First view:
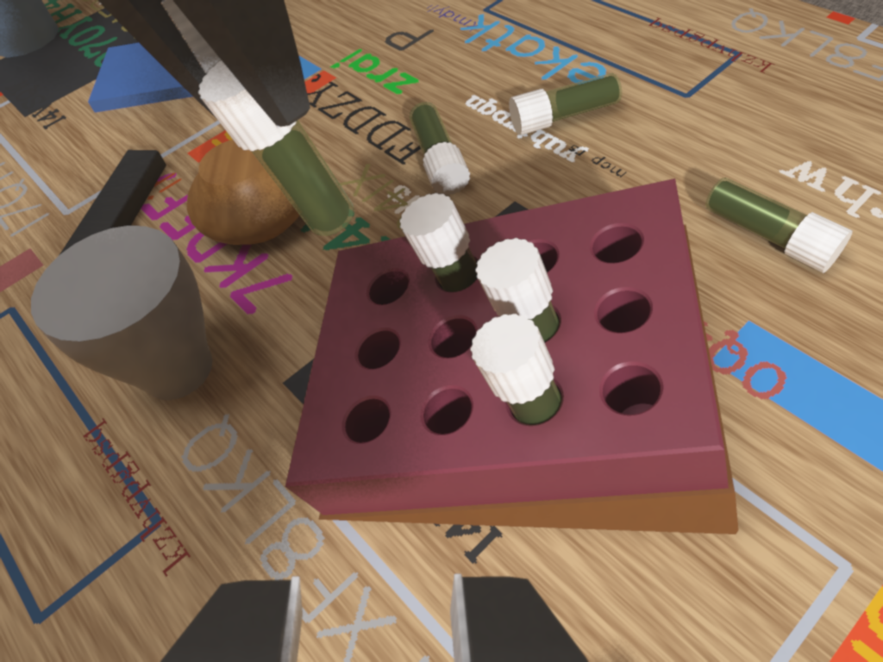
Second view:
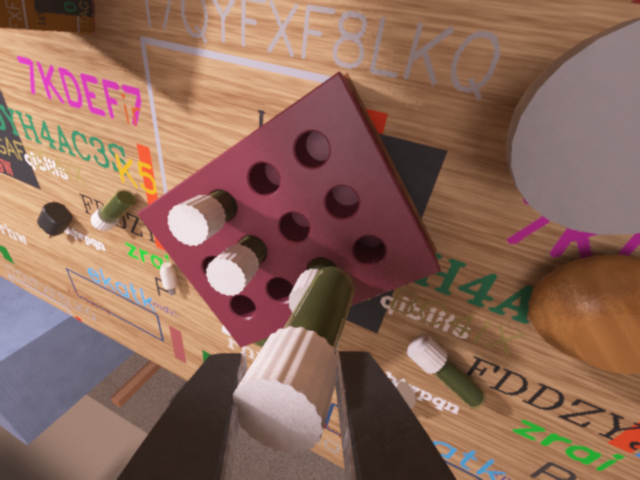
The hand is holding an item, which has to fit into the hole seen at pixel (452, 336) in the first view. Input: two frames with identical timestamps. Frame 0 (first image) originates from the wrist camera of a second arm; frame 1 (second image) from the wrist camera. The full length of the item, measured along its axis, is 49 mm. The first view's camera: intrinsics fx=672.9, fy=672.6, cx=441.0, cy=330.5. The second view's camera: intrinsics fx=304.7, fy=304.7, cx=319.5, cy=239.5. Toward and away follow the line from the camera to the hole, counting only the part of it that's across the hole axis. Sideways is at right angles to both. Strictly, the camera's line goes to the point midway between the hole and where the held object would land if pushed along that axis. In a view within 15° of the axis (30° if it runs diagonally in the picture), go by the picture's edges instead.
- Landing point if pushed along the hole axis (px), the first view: (396, 309)
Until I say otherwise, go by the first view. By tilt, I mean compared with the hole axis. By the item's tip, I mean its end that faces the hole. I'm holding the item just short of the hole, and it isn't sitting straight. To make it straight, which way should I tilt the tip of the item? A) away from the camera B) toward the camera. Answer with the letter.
B
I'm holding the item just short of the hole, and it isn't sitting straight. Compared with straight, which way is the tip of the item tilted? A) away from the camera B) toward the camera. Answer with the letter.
A
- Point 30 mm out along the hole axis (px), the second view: (272, 255)
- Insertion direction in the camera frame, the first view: [0.36, 0.57, 0.74]
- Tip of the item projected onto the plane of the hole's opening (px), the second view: (348, 235)
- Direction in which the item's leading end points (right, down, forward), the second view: [0.25, -0.34, 0.91]
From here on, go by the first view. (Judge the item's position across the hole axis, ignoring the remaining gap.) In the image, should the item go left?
No
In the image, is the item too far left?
Yes
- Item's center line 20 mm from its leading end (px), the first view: (297, 168)
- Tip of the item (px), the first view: (333, 218)
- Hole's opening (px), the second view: (294, 227)
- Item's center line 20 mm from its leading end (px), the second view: (318, 320)
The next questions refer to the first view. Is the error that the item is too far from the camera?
Yes
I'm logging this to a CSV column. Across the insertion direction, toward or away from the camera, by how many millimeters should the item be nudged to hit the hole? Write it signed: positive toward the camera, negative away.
23.3
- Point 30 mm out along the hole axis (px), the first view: (414, 274)
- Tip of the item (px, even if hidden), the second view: (334, 284)
